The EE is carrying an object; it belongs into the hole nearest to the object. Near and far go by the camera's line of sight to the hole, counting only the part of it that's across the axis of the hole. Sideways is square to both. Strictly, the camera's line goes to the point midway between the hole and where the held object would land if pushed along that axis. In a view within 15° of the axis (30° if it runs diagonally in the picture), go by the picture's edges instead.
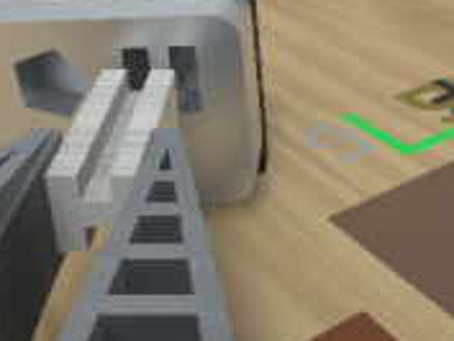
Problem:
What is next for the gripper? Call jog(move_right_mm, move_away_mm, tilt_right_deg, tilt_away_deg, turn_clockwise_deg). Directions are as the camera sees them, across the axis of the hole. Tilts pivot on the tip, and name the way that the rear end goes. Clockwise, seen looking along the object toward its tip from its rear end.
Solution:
jog(1.6, -4.7, -3, 2, -4)

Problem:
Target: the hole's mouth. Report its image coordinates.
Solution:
(162, 81)

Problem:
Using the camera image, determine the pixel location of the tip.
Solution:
(142, 101)

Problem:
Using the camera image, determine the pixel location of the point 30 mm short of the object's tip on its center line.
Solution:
(106, 192)

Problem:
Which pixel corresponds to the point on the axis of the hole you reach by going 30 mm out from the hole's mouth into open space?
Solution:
(118, 168)

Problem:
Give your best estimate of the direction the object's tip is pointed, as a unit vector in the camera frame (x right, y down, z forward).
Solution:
[0.00, -0.45, 0.89]

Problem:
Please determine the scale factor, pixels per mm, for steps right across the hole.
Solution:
5.5

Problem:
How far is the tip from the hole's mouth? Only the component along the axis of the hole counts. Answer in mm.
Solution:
1.8 mm

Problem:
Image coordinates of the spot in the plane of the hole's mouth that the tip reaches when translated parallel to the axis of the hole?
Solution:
(144, 97)

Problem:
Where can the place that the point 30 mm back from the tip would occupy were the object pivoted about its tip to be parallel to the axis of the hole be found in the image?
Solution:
(92, 193)

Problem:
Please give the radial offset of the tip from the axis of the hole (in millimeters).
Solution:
5.0 mm
